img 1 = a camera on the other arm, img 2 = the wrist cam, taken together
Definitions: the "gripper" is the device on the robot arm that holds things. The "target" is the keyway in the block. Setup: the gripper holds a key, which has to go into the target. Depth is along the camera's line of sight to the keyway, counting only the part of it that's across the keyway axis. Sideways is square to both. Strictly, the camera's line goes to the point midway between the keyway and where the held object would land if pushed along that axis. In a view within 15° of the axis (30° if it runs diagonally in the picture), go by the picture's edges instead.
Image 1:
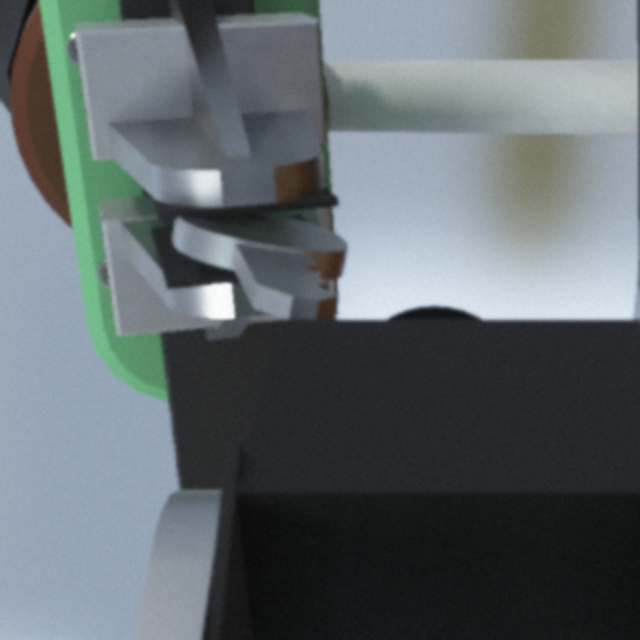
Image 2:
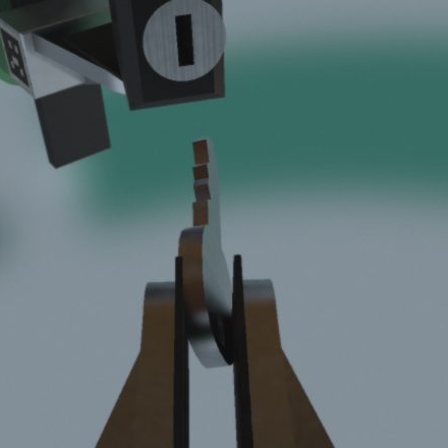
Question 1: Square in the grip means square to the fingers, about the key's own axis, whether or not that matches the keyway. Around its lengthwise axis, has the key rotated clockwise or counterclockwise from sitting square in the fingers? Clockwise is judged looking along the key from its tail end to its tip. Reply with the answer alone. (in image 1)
Counterclockwise

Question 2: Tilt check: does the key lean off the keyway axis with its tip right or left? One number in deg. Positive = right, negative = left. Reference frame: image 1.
14

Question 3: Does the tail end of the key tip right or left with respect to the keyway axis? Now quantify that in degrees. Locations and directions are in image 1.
Left, 14 deg

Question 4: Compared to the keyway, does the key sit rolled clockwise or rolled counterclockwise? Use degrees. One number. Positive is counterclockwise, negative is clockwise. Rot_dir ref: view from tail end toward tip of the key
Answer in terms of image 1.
14

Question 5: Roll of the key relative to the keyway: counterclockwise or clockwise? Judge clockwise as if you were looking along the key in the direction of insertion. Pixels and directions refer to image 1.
Counterclockwise

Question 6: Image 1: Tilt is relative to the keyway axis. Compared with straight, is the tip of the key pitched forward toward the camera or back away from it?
The tip is pitched forward toward the camera.
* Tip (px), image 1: [303, 310]
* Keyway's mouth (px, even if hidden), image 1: [435, 380]
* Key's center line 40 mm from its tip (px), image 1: [249, 224]
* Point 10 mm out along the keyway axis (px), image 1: [436, 326]
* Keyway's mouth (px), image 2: [184, 40]
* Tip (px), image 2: [204, 142]
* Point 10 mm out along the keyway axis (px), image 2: [195, 64]
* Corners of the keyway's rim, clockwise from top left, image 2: [174, 15], [191, 13], [194, 64], [178, 66]
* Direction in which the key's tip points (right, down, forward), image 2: [-0.01, -0.84, 0.54]
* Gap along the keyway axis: 13 mm
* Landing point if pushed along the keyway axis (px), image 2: [191, 108]
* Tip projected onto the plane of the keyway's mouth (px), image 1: [289, 377]

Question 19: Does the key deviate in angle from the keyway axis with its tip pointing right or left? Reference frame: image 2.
Right

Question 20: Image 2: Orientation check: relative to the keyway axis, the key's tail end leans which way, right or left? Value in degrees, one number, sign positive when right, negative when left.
-15

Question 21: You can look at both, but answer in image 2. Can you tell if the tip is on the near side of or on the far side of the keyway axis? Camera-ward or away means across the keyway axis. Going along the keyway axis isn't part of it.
Far side

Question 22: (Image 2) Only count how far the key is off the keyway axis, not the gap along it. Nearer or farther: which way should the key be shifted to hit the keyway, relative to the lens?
Nearer
